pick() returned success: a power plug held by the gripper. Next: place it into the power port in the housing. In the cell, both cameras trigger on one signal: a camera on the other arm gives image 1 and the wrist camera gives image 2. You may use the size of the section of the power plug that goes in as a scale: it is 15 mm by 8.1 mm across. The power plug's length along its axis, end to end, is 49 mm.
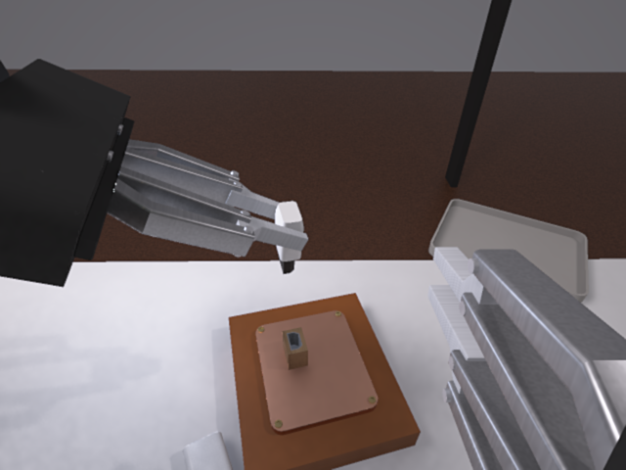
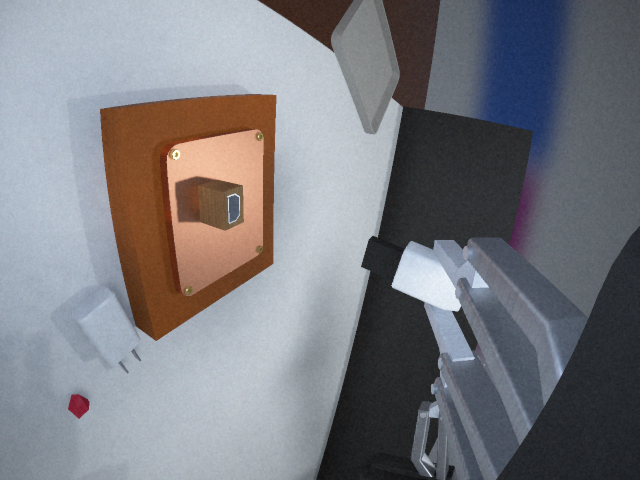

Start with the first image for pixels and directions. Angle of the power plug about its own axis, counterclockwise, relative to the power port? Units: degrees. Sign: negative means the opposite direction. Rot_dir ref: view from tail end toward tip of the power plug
1

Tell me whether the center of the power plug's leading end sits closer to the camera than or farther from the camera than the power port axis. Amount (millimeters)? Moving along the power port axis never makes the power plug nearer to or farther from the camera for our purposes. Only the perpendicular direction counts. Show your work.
The first image: tip at [286, 265], power port at [294, 340]
The second image: tip at [367, 249], power port at [234, 207]
Let g be the gap along the axis, d the offset away from the first image's camera, and s the offset to the right in the first image
s ≈ -3.8 mm
In the first image it looks 49.5 mm out along the axis: 0.58 g + 0.81 d + 0.01 s = 49.5
In the second image it looks 63.4 mm out along the axis: 0.76 g - 0.18 d + 0.62 s = 63.4
Solving: g = 86.4 mm, d = -0.7 mm
So: closer, 0.7 mm

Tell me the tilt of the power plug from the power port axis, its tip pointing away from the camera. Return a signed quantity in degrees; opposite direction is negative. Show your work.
If it were straight, the power plug would be seen about 47° from end-on
It's seen about 39° from end-on
Its tail end leans 47 - 39 = 8° closer to the camera, so its tip points farther from the camera
So: 8

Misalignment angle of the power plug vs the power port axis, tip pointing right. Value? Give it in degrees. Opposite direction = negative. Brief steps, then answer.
Tip at [286, 265]
30 mm back along its center line: [288, 234]
If it were straight, that would be at [284, 230]
The difference has a component of 3.4 px right
At about 1.6 px/mm, that's 3.4 / 1.6 = 2.1 mm
Its tail end leans asin(2.1 / 30) = 4° that way, so its tip points left
So: -4

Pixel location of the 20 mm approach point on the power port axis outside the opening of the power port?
[294, 325]

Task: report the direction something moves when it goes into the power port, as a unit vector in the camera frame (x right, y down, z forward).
[-0.01, 0.78, 0.63]

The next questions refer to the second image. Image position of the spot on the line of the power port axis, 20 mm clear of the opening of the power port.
[260, 215]

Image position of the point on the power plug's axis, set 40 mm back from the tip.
[447, 283]

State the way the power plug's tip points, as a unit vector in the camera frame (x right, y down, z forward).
[-0.87, -0.37, 0.33]

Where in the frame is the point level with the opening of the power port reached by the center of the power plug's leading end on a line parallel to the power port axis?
[229, 209]

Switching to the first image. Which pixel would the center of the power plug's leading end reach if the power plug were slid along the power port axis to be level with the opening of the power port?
[290, 341]

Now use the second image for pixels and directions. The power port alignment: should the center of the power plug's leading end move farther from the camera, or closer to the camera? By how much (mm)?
farther, 3.5 mm

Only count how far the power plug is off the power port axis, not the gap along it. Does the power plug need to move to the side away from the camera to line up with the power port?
Yes
